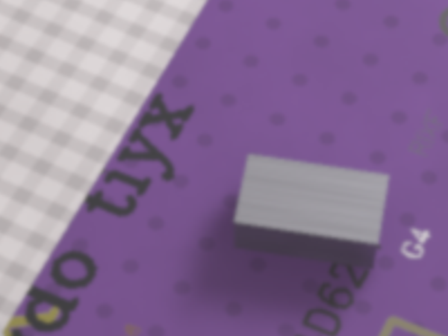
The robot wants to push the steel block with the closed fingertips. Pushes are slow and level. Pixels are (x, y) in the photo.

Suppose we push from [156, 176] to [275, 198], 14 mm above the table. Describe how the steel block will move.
It slides along with almost no turn.

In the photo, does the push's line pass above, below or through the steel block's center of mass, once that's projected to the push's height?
Through it

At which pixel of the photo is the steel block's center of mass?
[310, 211]
